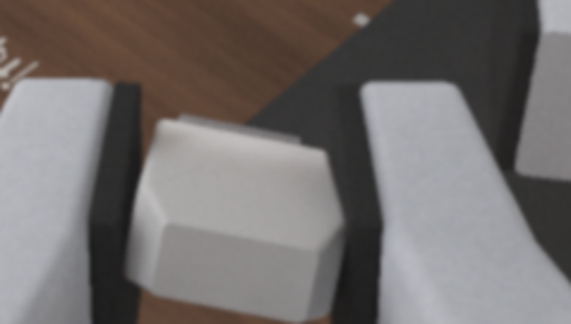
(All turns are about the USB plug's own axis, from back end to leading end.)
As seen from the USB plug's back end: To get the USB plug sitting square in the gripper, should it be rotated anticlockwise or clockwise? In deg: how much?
10.8° anticlockwise

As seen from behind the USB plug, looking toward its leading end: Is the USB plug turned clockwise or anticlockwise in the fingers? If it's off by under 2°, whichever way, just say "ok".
Clockwise

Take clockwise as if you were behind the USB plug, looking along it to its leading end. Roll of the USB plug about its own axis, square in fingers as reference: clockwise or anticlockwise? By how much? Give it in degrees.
10.8° clockwise

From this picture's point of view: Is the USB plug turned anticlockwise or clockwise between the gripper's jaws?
Clockwise
